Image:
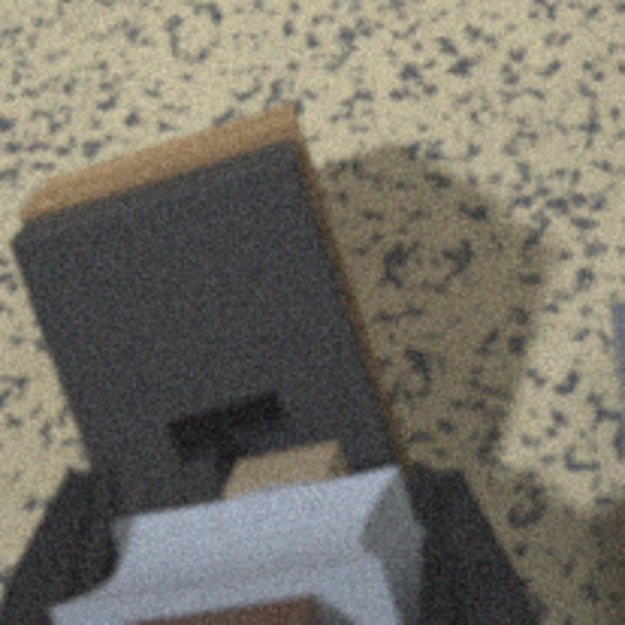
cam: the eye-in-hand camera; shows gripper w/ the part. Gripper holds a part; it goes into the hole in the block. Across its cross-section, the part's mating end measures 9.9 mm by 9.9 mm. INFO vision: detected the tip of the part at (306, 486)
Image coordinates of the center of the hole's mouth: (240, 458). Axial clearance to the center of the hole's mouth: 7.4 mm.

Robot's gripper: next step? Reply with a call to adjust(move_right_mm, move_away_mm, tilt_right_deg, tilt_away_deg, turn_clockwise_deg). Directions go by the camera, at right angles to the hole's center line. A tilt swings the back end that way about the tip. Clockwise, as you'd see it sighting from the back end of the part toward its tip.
adjust(-6.5, -0.3, 11, -4, -1)
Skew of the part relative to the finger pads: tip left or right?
right
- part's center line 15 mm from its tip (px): (279, 559)
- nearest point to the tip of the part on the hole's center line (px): (239, 484)
